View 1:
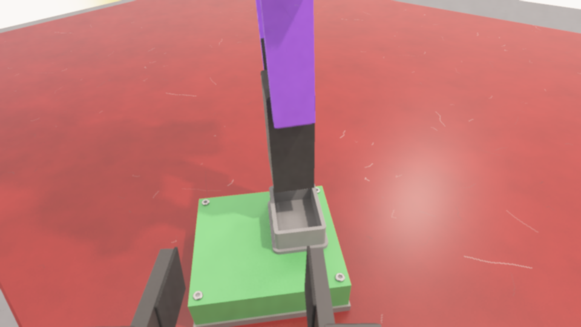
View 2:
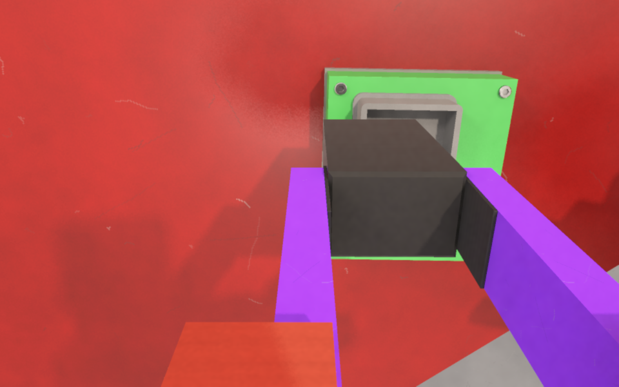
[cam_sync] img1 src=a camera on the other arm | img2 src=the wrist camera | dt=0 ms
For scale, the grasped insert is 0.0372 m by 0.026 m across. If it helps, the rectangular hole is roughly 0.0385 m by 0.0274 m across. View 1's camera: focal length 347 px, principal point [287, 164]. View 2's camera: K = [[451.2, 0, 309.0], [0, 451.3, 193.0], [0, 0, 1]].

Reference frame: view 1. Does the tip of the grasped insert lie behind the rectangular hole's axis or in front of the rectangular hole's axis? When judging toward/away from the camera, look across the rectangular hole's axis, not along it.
Behind

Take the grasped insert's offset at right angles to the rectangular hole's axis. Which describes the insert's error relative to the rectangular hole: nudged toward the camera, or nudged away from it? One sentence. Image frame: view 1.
It's nudged away from the camera.

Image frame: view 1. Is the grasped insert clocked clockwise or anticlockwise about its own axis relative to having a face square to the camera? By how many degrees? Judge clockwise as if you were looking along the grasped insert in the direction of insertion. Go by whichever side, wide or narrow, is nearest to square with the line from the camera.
Anticlockwise, 7 degrees

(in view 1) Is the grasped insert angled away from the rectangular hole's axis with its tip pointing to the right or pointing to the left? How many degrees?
Right, 1 degree

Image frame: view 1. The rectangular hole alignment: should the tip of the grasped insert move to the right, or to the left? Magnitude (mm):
Right, 3 mm

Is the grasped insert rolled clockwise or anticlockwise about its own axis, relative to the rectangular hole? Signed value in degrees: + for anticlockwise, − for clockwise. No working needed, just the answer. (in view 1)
1

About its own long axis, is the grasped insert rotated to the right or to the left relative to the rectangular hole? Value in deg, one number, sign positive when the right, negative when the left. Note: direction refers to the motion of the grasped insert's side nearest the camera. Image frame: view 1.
1
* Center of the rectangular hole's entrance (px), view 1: [295, 205]
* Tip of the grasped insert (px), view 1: [290, 173]
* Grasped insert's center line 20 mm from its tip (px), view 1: [289, 149]
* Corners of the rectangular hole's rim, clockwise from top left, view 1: [272, 188], [311, 184], [321, 225], [278, 230]
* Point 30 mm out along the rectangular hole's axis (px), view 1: [295, 171]
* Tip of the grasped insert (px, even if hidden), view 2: [367, 149]
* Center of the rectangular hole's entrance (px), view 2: [409, 141]
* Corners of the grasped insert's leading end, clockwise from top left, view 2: [326, 121], [411, 121], [407, 176], [325, 176]
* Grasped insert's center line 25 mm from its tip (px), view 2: [375, 168]
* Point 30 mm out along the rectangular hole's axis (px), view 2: [425, 161]
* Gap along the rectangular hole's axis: 12 mm
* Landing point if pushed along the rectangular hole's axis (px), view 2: [364, 142]
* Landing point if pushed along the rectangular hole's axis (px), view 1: [290, 186]
